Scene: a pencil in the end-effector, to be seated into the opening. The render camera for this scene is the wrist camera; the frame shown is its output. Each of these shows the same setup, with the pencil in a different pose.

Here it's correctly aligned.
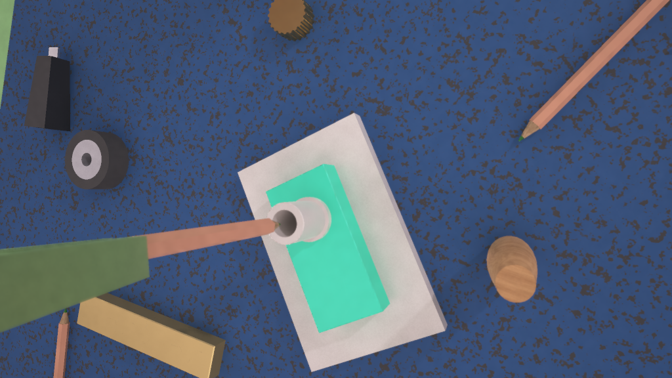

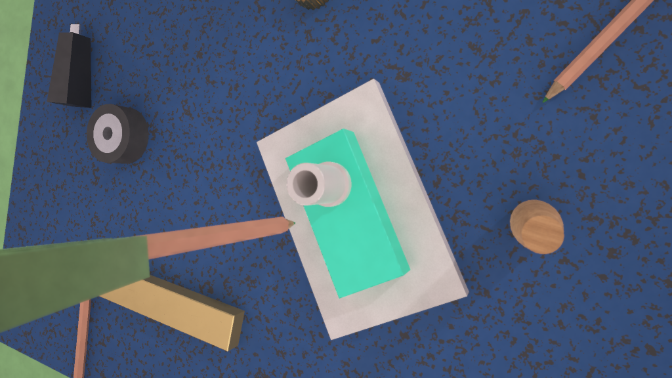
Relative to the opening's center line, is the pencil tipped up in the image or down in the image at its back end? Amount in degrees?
Down, 0.1 degrees
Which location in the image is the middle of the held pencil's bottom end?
(294, 222)
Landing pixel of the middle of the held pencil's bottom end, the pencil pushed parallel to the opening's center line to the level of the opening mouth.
(302, 221)
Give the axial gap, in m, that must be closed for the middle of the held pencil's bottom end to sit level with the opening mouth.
0.008 m

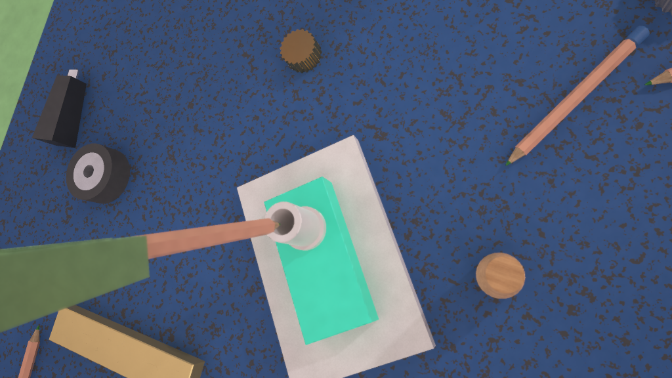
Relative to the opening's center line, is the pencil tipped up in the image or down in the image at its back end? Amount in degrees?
Down, 11.3 degrees
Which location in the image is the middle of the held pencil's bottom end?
(279, 224)
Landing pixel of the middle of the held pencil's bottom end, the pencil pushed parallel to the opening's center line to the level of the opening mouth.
(288, 226)
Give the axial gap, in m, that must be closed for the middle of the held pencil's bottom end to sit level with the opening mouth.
0.010 m

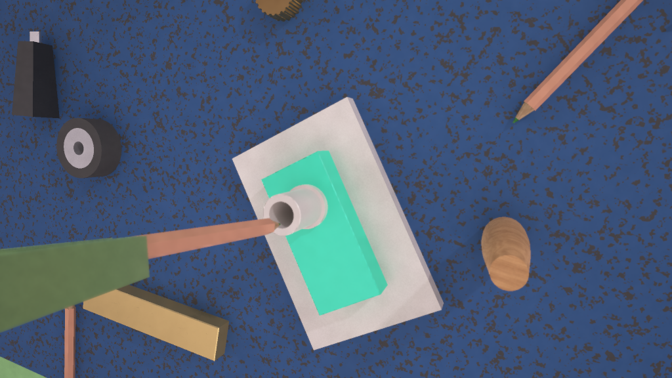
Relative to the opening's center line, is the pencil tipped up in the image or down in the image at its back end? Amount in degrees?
Up, 5.4 degrees
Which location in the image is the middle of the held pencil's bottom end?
(279, 224)
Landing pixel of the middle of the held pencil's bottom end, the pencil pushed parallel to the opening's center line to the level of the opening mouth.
(285, 222)
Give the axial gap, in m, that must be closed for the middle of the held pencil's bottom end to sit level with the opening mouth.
0.007 m

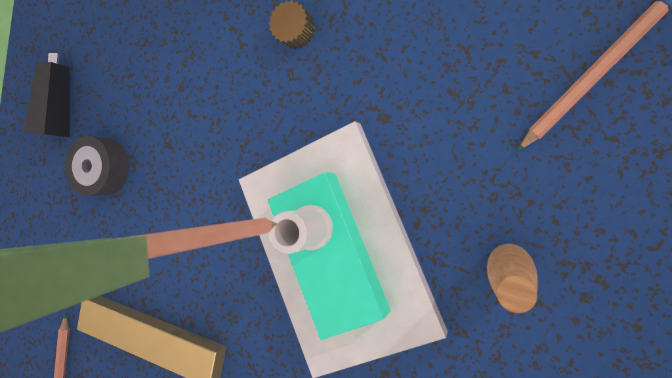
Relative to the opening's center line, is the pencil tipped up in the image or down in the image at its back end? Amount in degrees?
Down, 0.2 degrees
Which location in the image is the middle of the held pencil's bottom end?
(276, 223)
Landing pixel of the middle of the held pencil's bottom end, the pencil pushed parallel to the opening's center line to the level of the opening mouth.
(282, 222)
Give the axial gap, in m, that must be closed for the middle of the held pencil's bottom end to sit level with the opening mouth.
0.007 m

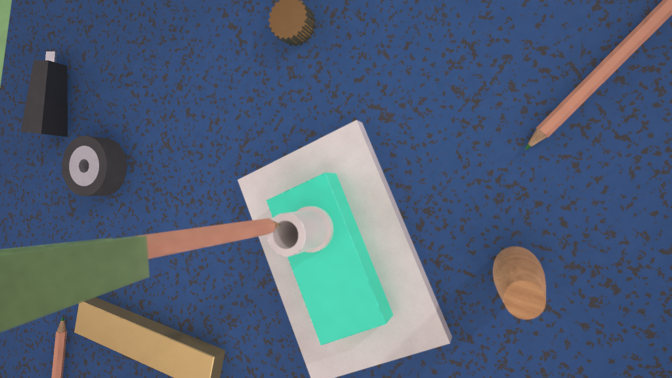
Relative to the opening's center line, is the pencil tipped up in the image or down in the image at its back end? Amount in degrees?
0.0 degrees
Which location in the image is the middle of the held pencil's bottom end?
(279, 224)
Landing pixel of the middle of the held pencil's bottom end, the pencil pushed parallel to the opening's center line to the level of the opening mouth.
(280, 224)
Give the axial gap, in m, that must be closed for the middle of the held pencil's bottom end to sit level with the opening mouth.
0.000 m

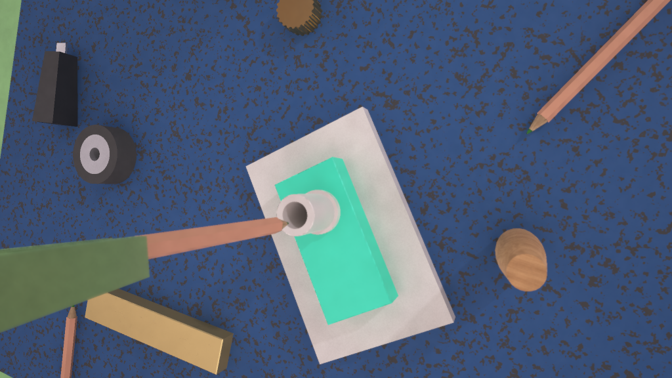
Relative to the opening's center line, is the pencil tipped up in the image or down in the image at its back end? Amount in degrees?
Up, 0.1 degrees
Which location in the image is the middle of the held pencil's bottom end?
(288, 223)
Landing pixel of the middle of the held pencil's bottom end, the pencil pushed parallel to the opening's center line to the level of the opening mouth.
(295, 222)
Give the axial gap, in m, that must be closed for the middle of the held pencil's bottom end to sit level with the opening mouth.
0.008 m

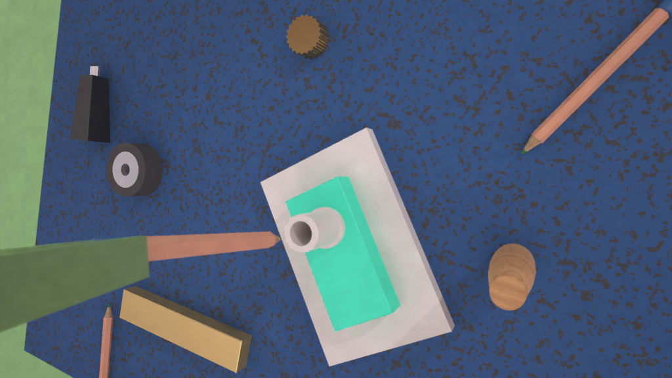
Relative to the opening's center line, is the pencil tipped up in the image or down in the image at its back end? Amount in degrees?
Up, 4.5 degrees
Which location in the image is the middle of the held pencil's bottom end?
(280, 238)
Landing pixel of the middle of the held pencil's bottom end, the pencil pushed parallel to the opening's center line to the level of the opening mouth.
(307, 232)
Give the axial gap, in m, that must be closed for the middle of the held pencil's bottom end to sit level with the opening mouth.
0.028 m
